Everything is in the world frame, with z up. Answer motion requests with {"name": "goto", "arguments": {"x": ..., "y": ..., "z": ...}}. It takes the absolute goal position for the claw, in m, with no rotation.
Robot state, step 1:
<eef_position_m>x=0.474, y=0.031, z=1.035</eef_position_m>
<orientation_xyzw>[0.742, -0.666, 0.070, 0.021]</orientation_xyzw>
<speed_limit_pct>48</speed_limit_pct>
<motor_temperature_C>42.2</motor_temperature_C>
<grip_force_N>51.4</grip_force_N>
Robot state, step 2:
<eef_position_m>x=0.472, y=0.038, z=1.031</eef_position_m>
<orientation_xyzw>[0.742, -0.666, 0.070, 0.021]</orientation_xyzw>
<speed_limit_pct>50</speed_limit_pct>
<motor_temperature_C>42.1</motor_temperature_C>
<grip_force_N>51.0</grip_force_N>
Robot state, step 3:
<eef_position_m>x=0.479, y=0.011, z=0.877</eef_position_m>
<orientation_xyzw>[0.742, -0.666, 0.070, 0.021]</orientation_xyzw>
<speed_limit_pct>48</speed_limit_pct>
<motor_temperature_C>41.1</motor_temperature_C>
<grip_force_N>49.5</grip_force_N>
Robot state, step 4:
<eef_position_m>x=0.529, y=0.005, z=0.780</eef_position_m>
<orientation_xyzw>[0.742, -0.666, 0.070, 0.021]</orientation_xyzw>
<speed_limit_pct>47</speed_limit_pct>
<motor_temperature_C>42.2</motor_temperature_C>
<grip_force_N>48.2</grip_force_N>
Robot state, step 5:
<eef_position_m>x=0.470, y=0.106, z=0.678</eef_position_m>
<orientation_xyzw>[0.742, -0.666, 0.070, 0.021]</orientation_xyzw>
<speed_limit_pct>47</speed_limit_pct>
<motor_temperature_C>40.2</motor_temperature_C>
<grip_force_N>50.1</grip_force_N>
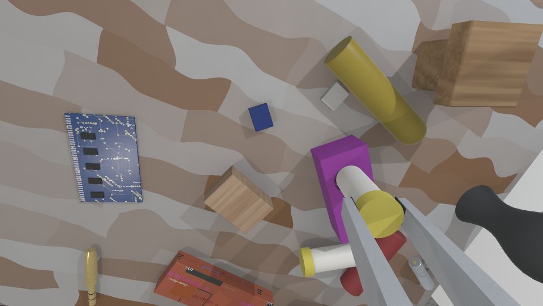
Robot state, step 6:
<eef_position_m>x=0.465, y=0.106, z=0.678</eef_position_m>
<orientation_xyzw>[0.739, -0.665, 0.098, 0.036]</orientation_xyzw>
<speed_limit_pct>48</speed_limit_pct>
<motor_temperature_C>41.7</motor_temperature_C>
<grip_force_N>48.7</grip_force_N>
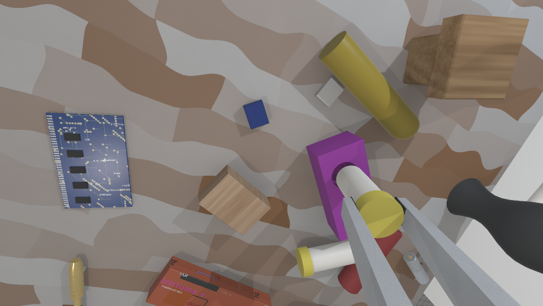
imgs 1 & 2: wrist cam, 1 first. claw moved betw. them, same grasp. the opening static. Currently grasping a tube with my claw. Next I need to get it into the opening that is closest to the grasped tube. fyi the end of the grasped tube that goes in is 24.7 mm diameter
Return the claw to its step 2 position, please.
{"name": "goto", "arguments": {"x": 0.472, "y": 0.038, "z": 1.031}}
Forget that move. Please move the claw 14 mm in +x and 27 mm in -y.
{"name": "goto", "arguments": {"x": 0.479, "y": 0.079, "z": 0.678}}
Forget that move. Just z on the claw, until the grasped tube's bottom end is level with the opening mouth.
{"name": "goto", "arguments": {"x": 0.465, "y": 0.106, "z": 0.674}}
